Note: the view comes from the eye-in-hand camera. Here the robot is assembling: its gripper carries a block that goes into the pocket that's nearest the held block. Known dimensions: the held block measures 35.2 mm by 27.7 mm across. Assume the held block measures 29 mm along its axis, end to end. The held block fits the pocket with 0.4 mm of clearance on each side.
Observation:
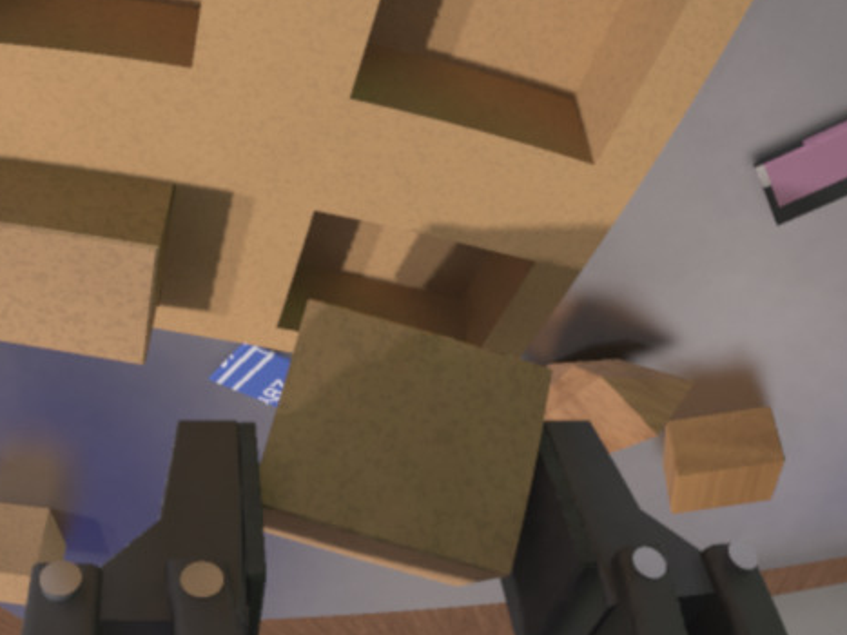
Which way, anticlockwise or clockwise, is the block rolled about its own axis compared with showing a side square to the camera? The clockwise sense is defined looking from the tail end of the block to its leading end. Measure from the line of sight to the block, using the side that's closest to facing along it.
Clockwise
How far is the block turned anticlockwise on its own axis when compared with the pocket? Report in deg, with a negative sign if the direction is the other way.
8
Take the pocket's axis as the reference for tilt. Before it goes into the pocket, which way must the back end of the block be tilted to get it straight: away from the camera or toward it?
The back end must be tilted 16° toward the camera.
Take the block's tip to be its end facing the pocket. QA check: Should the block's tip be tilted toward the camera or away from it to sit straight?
The tip should be tilted 16° away from the camera.
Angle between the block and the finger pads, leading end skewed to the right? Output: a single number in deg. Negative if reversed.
17
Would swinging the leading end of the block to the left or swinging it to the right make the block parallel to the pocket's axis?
Left
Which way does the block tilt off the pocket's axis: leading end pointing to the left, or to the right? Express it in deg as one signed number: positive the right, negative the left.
15
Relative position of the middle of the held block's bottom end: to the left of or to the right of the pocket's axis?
Right
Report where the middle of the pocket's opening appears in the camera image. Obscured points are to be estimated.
(400, 295)
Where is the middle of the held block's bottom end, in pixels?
(415, 363)
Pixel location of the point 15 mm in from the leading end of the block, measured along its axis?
(392, 457)
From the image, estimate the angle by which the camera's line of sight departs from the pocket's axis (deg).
48
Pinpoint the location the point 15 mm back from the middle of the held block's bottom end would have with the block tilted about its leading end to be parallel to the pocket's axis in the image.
(418, 448)
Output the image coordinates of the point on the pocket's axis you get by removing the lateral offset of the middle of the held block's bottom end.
(403, 364)
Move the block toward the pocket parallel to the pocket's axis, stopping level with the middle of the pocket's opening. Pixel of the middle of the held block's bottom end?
(412, 294)
